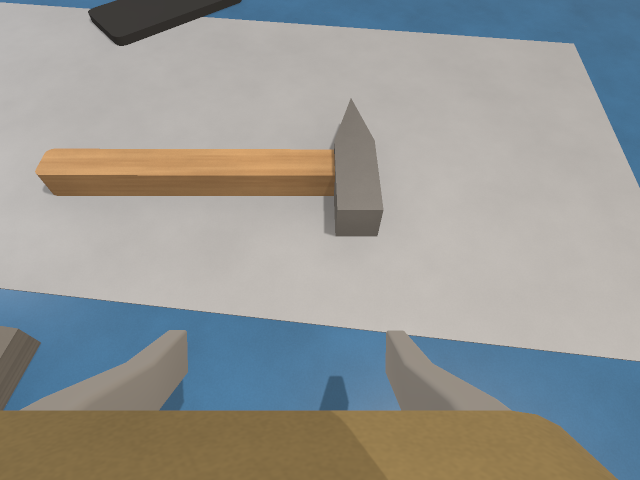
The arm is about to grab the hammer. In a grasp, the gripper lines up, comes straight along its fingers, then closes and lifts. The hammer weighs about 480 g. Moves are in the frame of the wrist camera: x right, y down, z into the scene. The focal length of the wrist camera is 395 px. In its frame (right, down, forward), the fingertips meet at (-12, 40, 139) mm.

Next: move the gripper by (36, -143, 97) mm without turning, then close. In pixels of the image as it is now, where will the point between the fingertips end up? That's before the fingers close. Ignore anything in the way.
(360, 67)

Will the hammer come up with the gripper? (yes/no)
no

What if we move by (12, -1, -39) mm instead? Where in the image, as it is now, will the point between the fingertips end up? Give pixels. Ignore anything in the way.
(322, 393)

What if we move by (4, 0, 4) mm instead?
(298, 349)

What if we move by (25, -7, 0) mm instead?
(358, 332)

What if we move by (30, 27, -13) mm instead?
(376, 447)

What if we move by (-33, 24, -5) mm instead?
(189, 426)

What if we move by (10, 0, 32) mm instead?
(315, 331)

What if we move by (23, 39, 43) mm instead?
(345, 409)

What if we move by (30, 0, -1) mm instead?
(372, 352)
